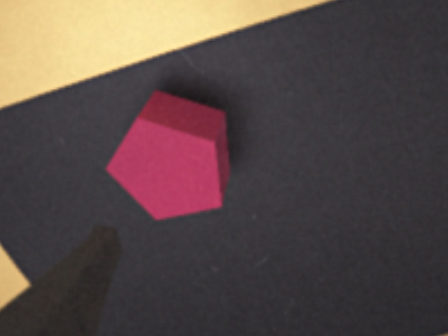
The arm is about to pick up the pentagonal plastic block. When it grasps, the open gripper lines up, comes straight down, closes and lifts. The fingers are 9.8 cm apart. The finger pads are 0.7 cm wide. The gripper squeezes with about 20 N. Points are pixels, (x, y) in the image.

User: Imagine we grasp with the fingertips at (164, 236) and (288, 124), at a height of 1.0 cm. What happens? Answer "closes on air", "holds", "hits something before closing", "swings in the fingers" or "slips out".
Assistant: slips out
